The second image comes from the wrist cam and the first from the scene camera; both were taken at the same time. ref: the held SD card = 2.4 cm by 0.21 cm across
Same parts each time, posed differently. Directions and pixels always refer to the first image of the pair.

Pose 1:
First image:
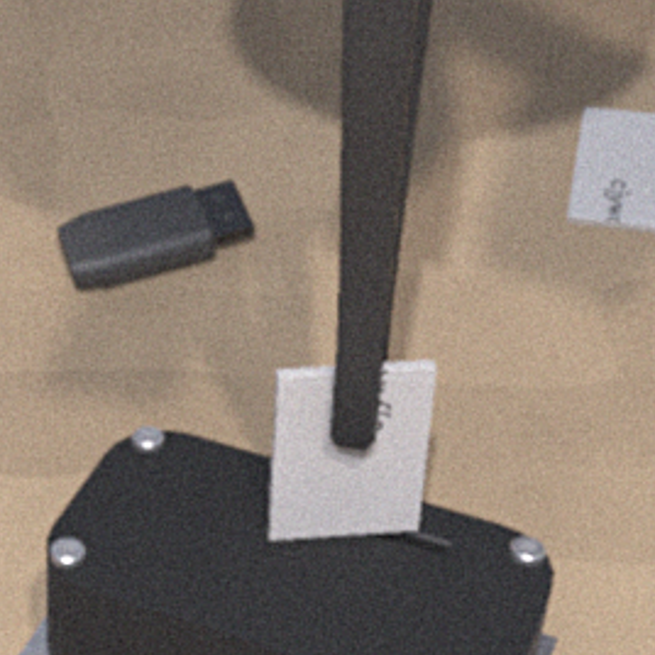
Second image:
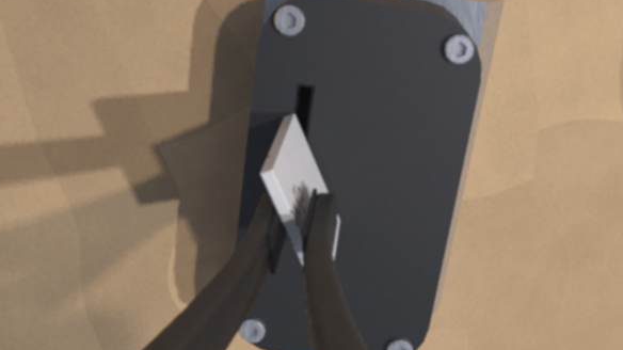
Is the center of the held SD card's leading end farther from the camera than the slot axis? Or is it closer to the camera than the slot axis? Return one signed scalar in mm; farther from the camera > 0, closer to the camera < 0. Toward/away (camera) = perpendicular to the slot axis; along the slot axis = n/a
-2.8
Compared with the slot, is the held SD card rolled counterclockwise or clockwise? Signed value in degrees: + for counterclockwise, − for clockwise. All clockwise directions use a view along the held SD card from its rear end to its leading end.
30
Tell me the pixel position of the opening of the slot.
(372, 526)
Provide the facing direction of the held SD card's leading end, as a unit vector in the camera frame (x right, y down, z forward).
[0.02, 0.81, 0.59]

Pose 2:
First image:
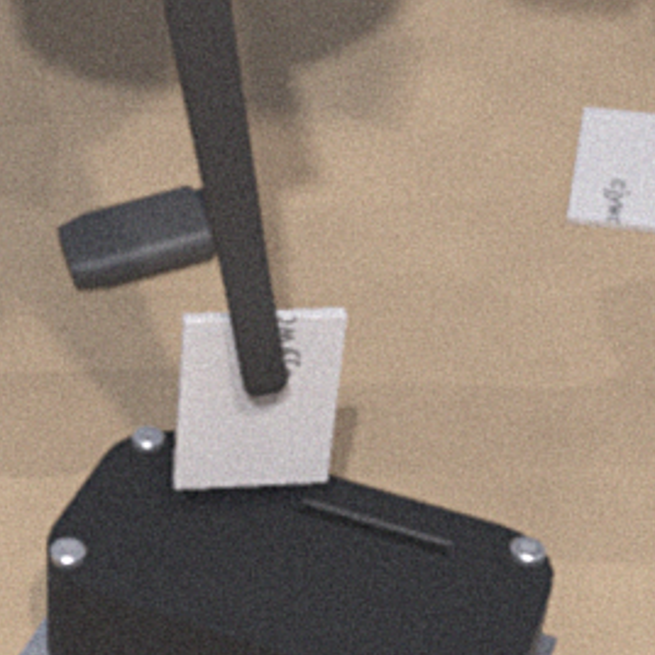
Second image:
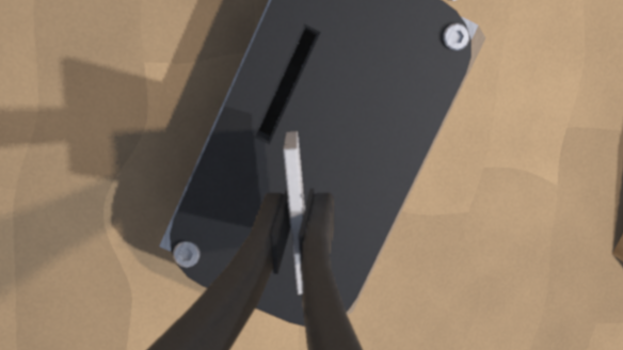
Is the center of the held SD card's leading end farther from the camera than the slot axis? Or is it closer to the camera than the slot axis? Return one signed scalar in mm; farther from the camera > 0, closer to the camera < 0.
-5.8
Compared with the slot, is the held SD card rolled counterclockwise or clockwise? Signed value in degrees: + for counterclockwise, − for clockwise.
30
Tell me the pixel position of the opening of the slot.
(372, 526)
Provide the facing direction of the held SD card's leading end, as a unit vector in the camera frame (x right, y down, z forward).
[-0.01, 0.79, 0.61]

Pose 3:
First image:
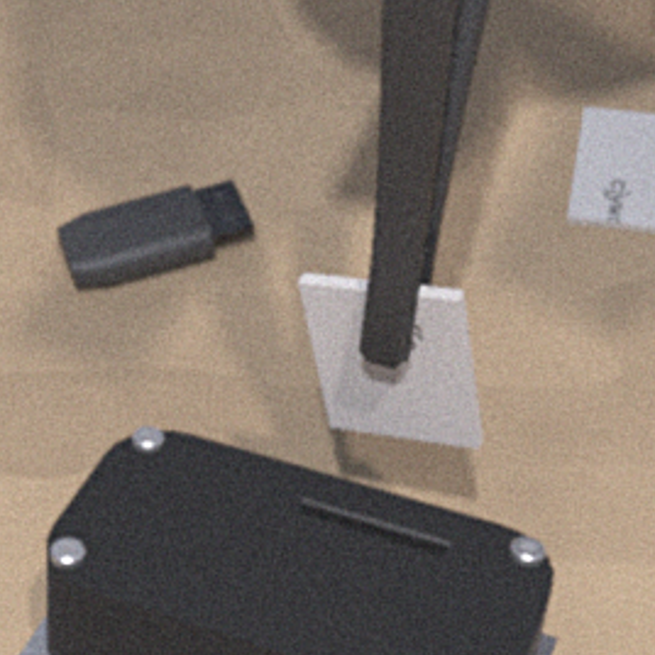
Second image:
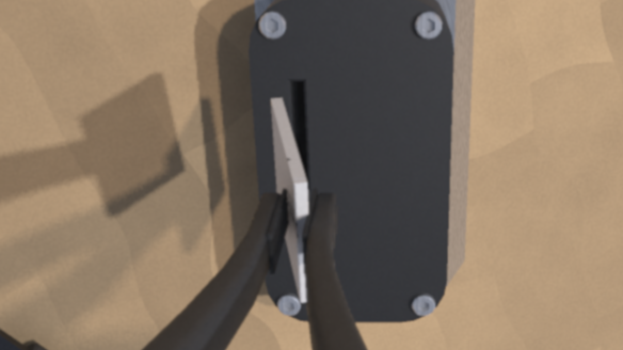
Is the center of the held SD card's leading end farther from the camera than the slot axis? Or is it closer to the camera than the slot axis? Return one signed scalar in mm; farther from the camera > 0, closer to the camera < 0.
1.2
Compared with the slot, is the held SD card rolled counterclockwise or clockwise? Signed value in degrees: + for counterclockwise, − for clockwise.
0
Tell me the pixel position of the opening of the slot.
(372, 526)
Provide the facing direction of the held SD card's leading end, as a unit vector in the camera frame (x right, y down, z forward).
[0.25, 0.67, 0.70]

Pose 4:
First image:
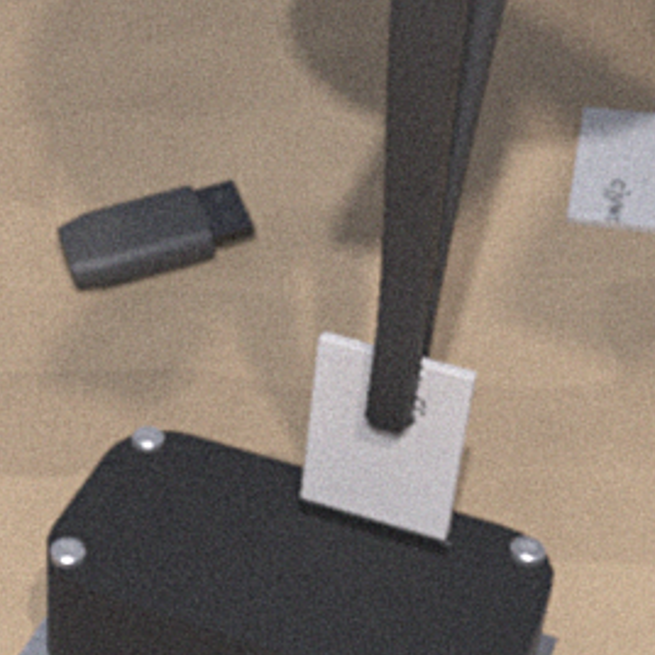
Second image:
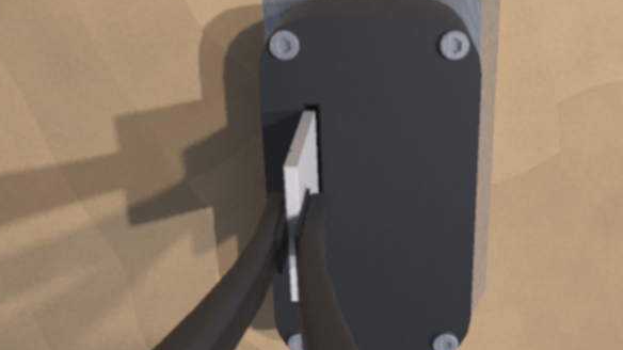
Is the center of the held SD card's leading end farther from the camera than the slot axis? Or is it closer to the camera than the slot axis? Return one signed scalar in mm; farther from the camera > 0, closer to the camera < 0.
0.0
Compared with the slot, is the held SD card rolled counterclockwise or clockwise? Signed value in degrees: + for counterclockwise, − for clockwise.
0
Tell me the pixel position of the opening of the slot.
(372, 526)
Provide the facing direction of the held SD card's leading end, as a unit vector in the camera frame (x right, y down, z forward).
[-0.01, 0.79, 0.61]

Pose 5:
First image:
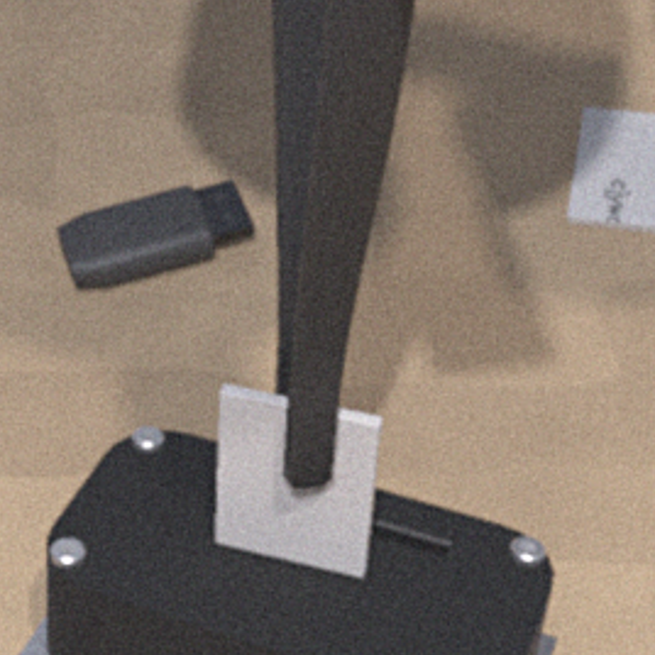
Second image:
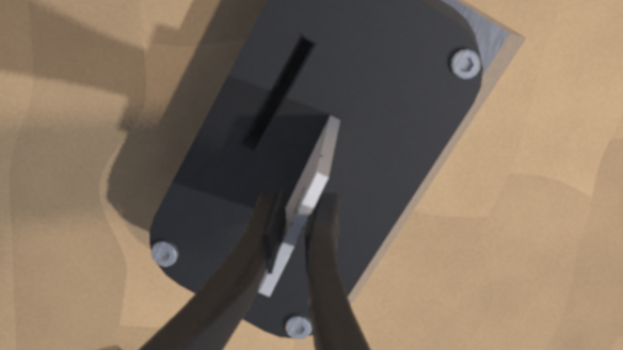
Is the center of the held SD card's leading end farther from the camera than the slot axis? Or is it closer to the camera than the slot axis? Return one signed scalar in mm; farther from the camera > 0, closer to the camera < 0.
-10.2
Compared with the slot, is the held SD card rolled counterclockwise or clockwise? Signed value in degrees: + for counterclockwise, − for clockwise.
4
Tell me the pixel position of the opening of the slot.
(372, 526)
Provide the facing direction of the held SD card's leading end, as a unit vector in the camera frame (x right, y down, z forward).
[0.03, 0.75, 0.66]
